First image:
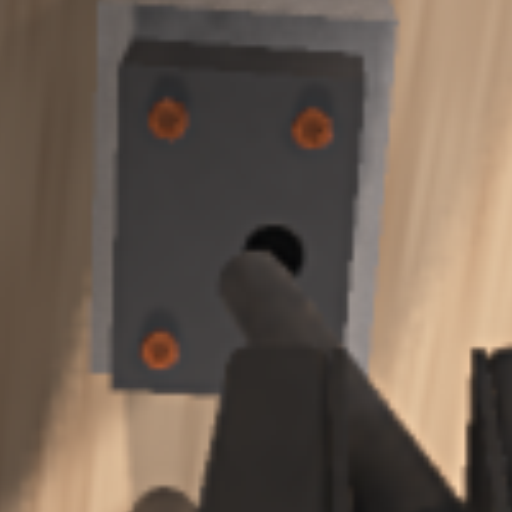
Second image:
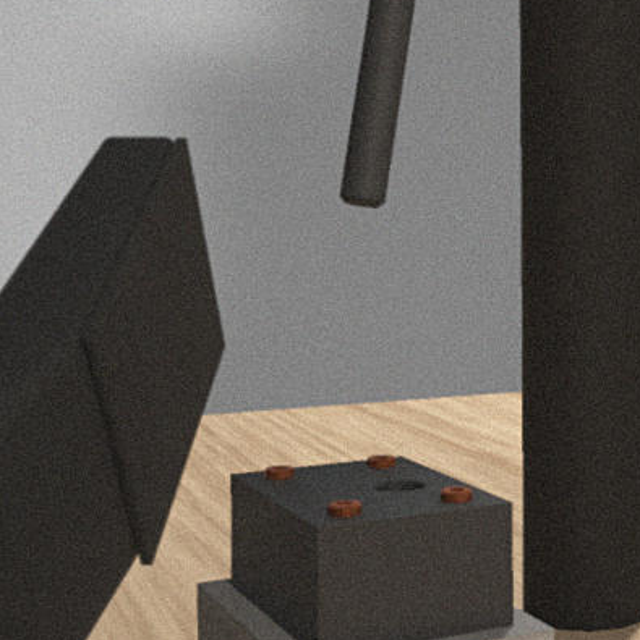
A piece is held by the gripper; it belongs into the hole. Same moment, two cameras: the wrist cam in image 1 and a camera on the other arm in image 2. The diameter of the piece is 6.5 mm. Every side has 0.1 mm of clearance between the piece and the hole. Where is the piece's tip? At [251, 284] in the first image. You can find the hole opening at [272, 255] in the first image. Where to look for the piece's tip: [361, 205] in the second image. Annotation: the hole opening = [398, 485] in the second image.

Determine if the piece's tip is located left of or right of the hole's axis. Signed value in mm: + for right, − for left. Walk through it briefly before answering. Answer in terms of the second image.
Tip at [361, 205], hole at [398, 485]
Gap along the axis ≈ 38.8 mm
Pushed straight in, it lands at [363, 476]
Its miss has a component of 35.3 px left
Scale that way ≈ 7.2 px/mm
Offset = 35.3 / 7.2 = 4.9 mm
So: -4.9

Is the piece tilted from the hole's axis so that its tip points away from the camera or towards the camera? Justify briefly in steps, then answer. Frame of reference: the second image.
If it were straight, the piece would be seen about 89° from end-on
It's seen about 96° from end-on
Its rear end leans 96 - 89 = 7° away from the camera, so its tip points towards the camera
So: towards

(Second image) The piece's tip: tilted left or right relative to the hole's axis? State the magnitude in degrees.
left, 9°

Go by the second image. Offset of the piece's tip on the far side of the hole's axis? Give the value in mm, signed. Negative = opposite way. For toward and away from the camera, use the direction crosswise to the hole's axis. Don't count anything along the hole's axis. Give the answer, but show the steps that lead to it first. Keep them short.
The second image: tip at [361, 205], hole at [398, 485]
The first image: tip at [251, 284], hole at [272, 255]
Let g be the gap along the axis, d the offset away from the second image's camera, and s the offset to the right in the second image
s ≈ -4.9 mm
In the second image it looks 39.4 mm out along the axis: 0.98 g + 0.21 d = 39.4
In the first image it looks 2.7 mm out along the axis: 0.28 g - 0.89 d + 0.37 s = 2.7
Solving: g = 38.7 mm, d = 7.1 mm
So: +7.1

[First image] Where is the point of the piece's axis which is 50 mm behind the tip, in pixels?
[378, 471]

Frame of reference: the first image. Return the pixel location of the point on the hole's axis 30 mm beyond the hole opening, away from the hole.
[269, 341]

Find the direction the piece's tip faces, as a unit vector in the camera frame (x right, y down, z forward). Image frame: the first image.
[-0.19, -0.33, 0.92]

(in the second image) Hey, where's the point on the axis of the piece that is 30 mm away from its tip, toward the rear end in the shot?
[392, 1]

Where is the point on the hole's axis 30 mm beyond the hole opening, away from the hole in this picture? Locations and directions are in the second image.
[397, 269]

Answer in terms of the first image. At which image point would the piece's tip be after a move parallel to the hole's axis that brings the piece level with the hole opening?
[259, 180]

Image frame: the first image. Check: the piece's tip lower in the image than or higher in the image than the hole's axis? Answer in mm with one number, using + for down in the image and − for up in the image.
-8.4
